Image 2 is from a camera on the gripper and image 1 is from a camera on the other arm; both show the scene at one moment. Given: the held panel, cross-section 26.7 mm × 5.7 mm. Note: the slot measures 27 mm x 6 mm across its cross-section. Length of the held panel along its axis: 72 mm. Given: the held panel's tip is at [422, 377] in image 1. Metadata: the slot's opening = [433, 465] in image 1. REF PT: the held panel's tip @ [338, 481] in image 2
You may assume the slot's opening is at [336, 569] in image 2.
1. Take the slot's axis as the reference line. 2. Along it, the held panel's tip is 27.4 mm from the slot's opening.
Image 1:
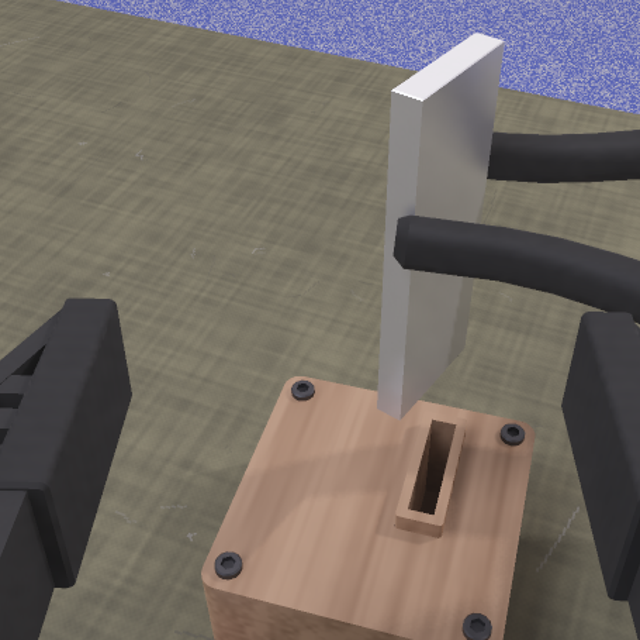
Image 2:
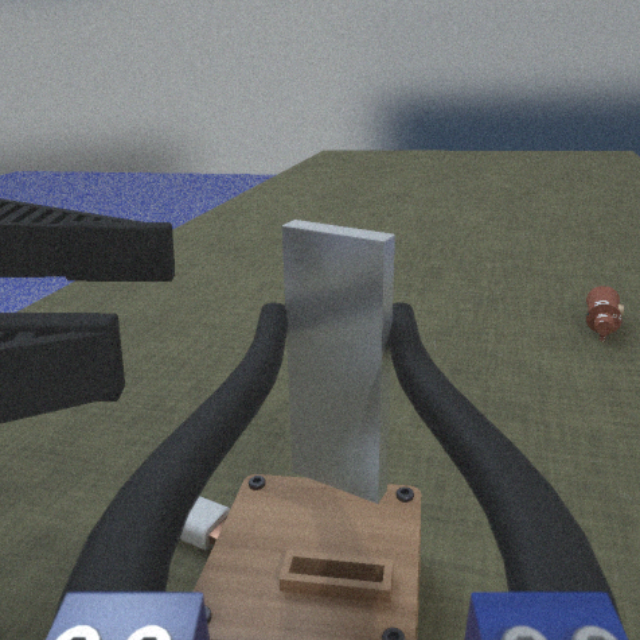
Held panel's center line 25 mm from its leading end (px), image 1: [430, 287]
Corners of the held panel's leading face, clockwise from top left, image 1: [442, 338], [464, 348], [400, 421], [376, 409]
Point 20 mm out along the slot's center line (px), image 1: [438, 408]
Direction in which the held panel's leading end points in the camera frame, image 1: [-0.02, 0.76, 0.65]
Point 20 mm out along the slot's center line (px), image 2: [333, 514]
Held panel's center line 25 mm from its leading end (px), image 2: [338, 404]
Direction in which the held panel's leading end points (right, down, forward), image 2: [0.01, 0.93, 0.37]
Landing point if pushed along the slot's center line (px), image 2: [342, 557]
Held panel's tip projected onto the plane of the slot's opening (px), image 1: [415, 457]
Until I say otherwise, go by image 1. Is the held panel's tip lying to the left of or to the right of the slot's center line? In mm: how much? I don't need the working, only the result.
Left, 4.1 mm
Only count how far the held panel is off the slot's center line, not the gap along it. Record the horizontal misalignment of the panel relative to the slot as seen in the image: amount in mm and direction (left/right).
4.1 mm left
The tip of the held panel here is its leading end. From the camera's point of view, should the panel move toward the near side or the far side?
Toward the near side.
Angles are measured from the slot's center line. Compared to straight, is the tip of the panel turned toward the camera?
Yes
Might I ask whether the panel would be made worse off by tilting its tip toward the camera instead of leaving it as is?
Yes
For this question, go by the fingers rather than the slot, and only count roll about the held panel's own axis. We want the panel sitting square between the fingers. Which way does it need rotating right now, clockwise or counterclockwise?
It needs rotating counterclockwise, by 28.9°.
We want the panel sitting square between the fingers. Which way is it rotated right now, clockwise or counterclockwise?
Right now it's rotated clockwise, by 28.9°.
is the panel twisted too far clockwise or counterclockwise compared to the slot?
clockwise
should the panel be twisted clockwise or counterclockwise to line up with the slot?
counterclockwise
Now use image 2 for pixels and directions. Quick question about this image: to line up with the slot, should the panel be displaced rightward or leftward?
It should be displaced leftward.
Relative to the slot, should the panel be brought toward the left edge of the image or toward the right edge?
It should be brought toward the left edge.
